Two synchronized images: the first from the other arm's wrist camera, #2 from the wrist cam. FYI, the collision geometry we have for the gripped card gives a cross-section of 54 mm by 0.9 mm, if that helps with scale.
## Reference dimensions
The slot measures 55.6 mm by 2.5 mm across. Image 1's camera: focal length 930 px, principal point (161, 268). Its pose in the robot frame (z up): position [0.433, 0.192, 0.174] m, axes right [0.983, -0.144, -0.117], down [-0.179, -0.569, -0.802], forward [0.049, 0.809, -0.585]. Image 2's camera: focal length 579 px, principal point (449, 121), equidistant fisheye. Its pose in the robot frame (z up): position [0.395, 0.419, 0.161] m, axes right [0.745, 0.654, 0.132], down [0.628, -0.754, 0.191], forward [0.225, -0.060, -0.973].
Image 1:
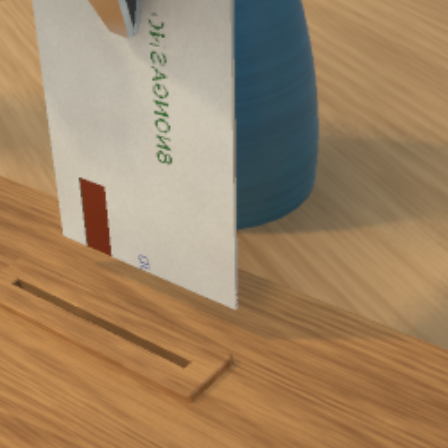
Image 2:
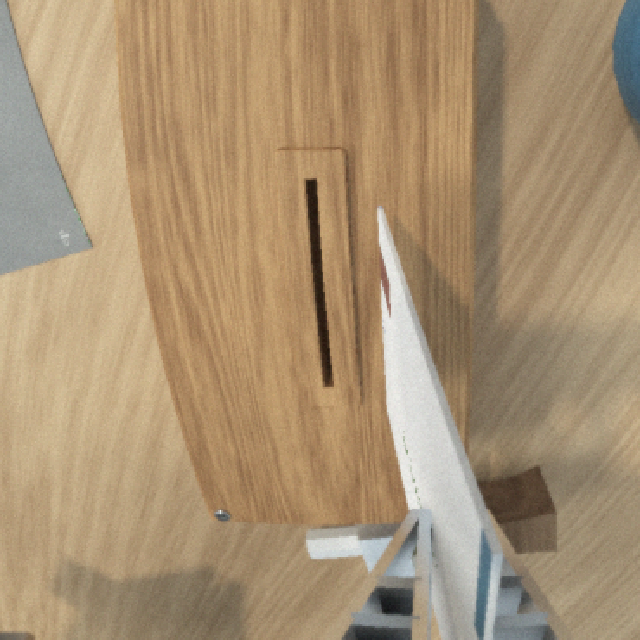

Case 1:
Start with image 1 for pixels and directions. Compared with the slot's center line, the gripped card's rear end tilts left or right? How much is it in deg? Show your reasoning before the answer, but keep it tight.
Leading end at (144, 270)
50 mm back along its center line: (128, 65)
If it were straight, that would be at (113, 72)
The difference has a component of 16.7 px right
At about 4.9 px/mm, that's 16.7 / 4.9 = 3.4 mm
Its rear end leans asin(3.4 / 50) = 4° that way, so its leading end points left
Final answer: right, 4 degrees
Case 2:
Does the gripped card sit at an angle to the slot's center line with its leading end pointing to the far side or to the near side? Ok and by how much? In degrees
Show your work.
Leading end at (144, 270)
50 mm back along its center line: (128, 65)
If it were straight, that would be at (113, 72)
The difference has a component of 4.9 px to the far side
At about 2.01 px/mm, that's 4.9 / 2.01 = 2.4 mm
Its rear end leans asin(2.4 / 50) = 3° that way, so its leading end points to the near side
Final answer: near side, 3 degrees
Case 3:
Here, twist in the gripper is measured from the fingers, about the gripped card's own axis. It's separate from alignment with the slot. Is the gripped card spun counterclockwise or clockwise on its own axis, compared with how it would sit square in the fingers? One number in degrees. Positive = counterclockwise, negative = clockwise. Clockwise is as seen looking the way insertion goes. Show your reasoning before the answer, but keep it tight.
Across its leading end, its midline runs from (68, 237) to (231, 307)
Square in the fingers, that would run from (68, 237) to (232, 307)
So it's rolled about 0°
Final answer: 0
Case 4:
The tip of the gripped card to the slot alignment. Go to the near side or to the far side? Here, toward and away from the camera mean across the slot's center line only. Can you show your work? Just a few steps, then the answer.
Image 1: leading end at (144, 270), slot at (95, 318)
Image 2: leading end at (384, 316), slot at (319, 293)
Let g be the gap along the axis, d the offset away from image 1's camera, and s the offset to the right in image 1
s ≈ 13.3 mm
In image 1 it looks 8.8 mm out along the axis: 0.79 g + 0.62 d - 0.02 s = 8.8
In image 2 it looks 2.8 mm out along the axis: 0.48 g - 0.77 d + 0.42 s = 2.8
Solving: g = 5.8 mm, d = 7.2 mm
Final answer: near side
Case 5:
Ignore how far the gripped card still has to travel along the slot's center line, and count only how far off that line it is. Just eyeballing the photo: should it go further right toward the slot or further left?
It should go further left.
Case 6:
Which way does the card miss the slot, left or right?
right
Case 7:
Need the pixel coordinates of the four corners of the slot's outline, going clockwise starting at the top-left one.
(12, 282), (19, 277), (191, 360), (184, 366)
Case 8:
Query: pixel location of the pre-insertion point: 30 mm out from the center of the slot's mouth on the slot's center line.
(73, 209)
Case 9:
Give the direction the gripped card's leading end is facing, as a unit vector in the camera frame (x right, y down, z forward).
[0.06, 0.84, 0.54]
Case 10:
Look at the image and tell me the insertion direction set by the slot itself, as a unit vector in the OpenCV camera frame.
[0.12, 0.80, 0.59]
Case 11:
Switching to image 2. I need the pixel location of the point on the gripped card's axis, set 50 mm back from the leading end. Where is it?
(423, 475)
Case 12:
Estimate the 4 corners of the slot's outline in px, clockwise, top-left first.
(305, 180), (316, 179), (334, 388), (324, 388)
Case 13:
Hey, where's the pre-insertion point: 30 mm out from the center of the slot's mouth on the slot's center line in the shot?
(308, 367)
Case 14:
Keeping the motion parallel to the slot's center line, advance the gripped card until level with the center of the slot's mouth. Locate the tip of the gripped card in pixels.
(383, 304)
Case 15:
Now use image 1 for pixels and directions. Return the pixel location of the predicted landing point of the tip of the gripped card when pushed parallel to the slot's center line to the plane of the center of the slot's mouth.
(147, 290)
